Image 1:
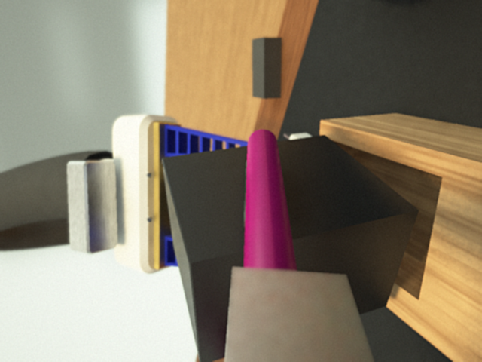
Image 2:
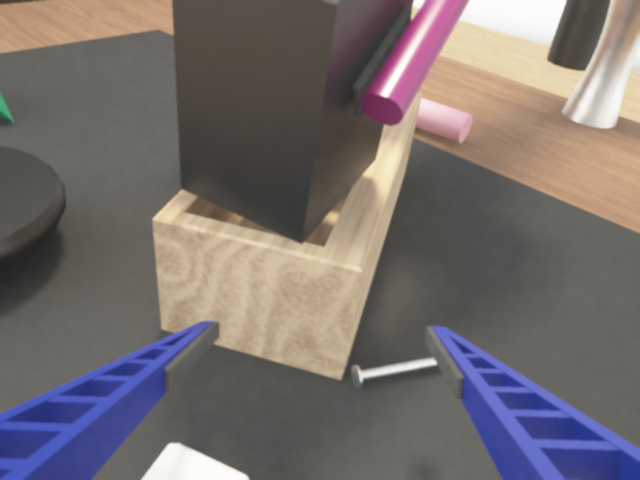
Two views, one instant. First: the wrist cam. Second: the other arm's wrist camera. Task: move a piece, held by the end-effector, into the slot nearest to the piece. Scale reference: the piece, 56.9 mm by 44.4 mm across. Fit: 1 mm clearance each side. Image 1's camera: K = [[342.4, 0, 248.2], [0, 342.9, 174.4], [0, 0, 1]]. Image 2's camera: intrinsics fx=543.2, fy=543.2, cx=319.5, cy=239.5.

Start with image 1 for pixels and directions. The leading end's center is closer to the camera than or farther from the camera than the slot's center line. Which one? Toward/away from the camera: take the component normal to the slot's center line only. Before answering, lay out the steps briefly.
Image 1: leading end at (354, 213), slot at (366, 209)
Image 2: leading end at (285, 174), slot at (282, 185)
Let g be the gap along the axis, d the offset away from image 1's camera, and s the offset downward in image 1
s ≈ 0.4 mm
In image 1 it looks 5.2 mm out along the axis: 0.76 g + 0.65 d = 5.2
In image 2 it looks 4.1 mm out along the axis: 0.87 g - 0.48 d + 0.13 s = 4.1
Solving: g = 5.5 mm, d = 1.6 mm
Answer: Farther
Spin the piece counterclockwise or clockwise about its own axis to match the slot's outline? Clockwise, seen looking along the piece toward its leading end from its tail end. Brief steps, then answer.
Across its leading end, its midline runs from (345, 252) to (364, 166)
Matched to the slot, that would run from (351, 259) to (357, 162)
So it's rolled about 12° clockwise
Answer: Counterclockwise
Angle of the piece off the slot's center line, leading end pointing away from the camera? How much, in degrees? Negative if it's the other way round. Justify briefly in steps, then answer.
Leading end at (354, 213)
50 mm back along its center line: (235, 239)
If it were straight, that would be at (240, 239)
The difference has a component of 5.5 px farther from the camera
At about 0.94 px/mm, that's 5.5 / 0.94 = 5.9 mm
Its tail end leans asin(5.9 / 50) = 7° that way, so its leading end points closer to the camera
Answer: -7
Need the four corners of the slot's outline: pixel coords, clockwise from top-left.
(326, 138), (442, 177), (418, 300), (320, 228)
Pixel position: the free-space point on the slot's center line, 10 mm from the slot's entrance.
(347, 213)
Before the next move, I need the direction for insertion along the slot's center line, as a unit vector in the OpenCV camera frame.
[0.91, -0.14, 0.39]
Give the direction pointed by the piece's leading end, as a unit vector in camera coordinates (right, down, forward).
[0.95, -0.16, 0.28]
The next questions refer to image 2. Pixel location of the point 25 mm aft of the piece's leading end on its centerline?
(292, 109)
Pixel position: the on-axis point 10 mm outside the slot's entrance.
(284, 160)
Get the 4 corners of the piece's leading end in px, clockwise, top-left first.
(183, 189), (273, 120), (374, 160), (301, 244)
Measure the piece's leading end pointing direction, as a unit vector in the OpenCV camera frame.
[-0.13, 0.74, 0.66]
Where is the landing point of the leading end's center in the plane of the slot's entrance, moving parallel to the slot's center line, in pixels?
(284, 188)
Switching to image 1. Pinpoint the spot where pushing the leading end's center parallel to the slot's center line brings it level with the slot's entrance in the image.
(364, 210)
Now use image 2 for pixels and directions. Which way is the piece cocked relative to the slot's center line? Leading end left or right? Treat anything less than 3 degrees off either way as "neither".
neither
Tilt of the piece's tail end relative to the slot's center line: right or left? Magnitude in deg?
1 degree right
